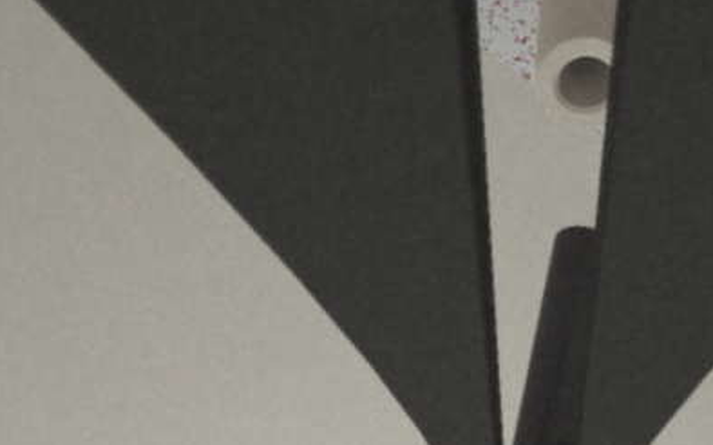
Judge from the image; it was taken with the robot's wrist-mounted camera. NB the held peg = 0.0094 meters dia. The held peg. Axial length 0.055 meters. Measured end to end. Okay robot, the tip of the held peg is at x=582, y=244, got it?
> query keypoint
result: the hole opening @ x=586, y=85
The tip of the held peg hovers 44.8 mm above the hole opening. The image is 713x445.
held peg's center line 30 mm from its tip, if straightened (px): x=580, y=383
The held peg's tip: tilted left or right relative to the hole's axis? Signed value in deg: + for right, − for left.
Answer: 8
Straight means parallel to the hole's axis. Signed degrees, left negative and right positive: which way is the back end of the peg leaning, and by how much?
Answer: -8°
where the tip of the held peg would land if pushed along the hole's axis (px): x=584, y=82
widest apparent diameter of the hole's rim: 57 px
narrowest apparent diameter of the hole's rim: 51 px
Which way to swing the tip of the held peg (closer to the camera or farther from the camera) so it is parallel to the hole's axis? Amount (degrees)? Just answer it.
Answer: farther, 12°
